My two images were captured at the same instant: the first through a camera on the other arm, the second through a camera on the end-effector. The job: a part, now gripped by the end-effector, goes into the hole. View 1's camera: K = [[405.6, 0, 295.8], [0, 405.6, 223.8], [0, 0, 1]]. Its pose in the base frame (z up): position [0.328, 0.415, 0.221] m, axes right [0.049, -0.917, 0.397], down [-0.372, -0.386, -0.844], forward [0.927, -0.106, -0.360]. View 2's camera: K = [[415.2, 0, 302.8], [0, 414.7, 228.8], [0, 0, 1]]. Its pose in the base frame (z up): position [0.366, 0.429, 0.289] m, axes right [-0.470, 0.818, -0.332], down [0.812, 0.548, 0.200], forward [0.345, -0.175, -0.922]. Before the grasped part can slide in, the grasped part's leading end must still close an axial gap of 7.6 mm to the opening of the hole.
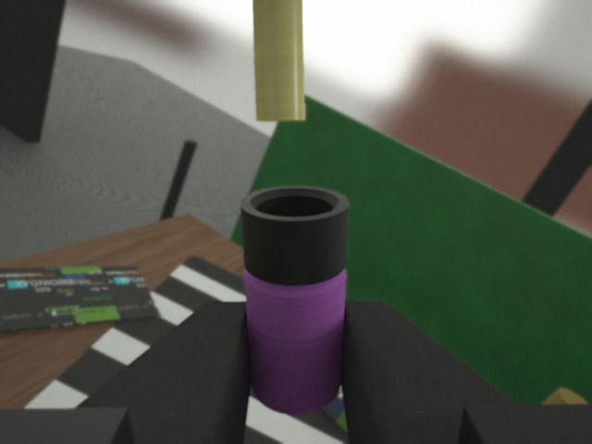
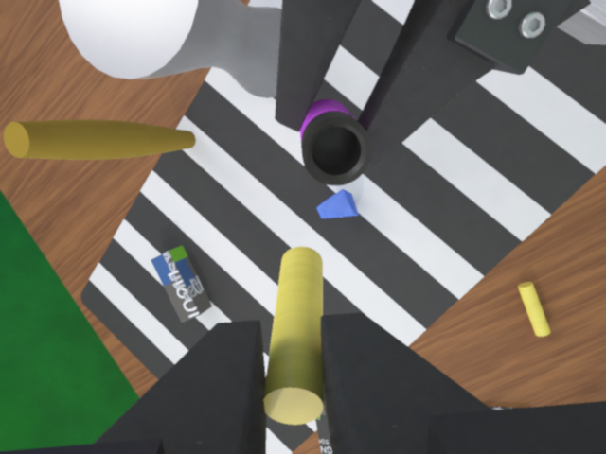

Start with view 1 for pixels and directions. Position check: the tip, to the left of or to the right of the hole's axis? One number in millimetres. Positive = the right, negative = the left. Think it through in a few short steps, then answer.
Tip at [280, 120], hole at [294, 201]
Gap along the axis ≈ 7.6 mm
Pushed straight in, it lands at [281, 162]
Its miss has a component of 12.6 px to the left
Scale that way ≈ 6.18 px/mm
Offset = 12.6 / 6.18 = 2.0 mm
Final answer: -2.0
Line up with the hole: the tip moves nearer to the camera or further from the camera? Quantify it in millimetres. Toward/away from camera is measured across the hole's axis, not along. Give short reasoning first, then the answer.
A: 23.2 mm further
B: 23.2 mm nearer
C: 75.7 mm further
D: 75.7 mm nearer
View 1: tip at [280, 120], hole at [294, 201]
View 2: tip at [302, 263], hole at [336, 152]
Let g be the gap along the axis, d the offset away from view 1's camera, and s the offset to the right in view 1
s ≈ -2.0 mm
In view 1 it looks 14.6 mm out along the axis: 0.95 g + 0.32 d + 0.01 s = 14.6
In view 2 it looks -15.8 mm across the axis (right is positive): -0.74 d - 0.67 s = -15.8
Solving: g = 7.6 mm, d = 23.2 mm
Final answer: B
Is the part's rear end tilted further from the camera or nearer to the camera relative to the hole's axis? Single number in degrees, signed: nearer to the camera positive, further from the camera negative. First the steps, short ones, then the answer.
If it were straight, the part would be seen about 82° from end-on
It's seen about 92° from end-on
Its rear end leans 92 - 82 = 10° further from the camera, so its tip points nearer to the camera
Final answer: -10
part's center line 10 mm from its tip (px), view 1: [279, 62]
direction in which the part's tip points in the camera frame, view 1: [0.02, 0.98, 0.21]
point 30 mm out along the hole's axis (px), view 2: [357, 201]
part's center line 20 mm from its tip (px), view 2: [297, 333]
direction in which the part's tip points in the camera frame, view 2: [0.04, -0.54, 0.84]
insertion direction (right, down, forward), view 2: [-0.02, -0.40, 0.91]
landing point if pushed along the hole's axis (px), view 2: [301, 247]
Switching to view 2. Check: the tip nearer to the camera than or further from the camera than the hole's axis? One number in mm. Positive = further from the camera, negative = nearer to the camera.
20.4
